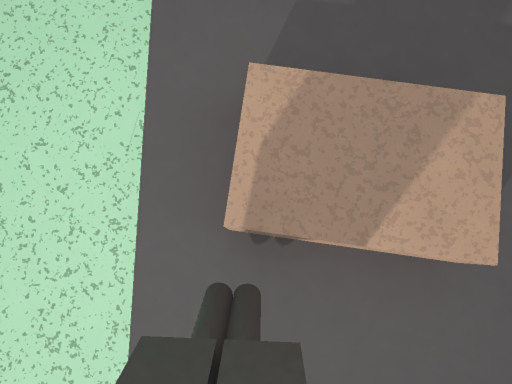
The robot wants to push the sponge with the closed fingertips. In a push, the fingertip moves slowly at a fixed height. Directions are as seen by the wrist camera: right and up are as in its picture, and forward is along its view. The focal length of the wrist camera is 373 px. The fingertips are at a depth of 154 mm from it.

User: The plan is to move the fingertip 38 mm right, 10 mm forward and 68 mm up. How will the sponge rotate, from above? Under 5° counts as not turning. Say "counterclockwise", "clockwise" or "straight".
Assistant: clockwise

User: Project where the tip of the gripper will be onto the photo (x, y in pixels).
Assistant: [321, 137]

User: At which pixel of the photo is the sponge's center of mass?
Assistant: [358, 167]
